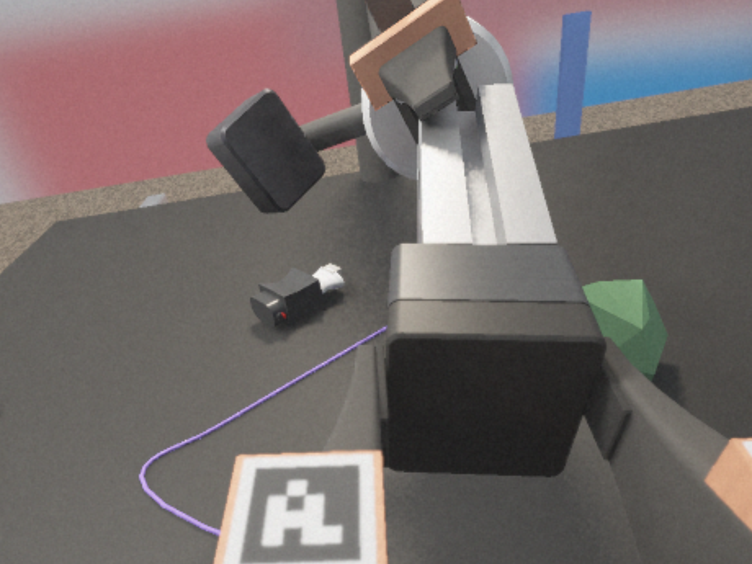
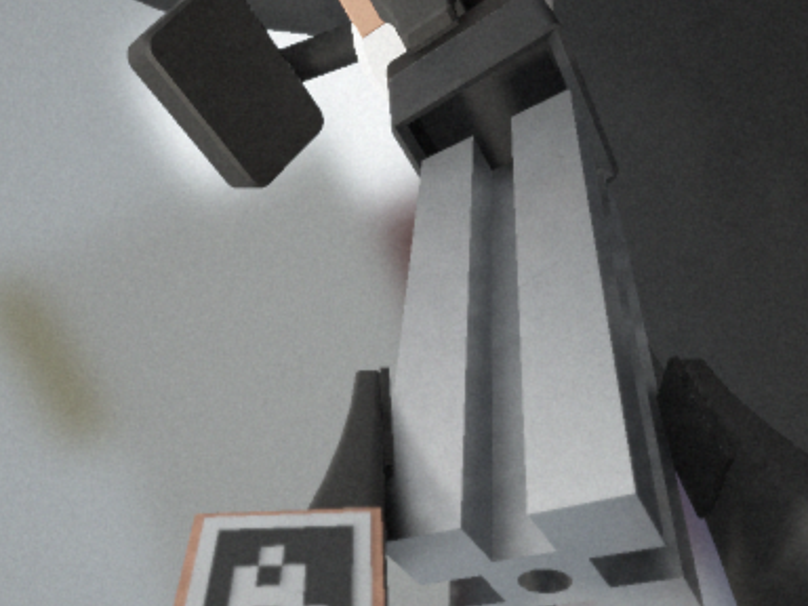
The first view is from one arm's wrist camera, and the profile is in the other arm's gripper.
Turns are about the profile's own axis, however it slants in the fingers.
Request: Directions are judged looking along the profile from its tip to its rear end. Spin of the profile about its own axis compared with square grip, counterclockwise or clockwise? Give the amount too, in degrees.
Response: clockwise, 30 deg
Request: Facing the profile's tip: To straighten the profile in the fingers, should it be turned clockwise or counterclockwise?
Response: counterclockwise
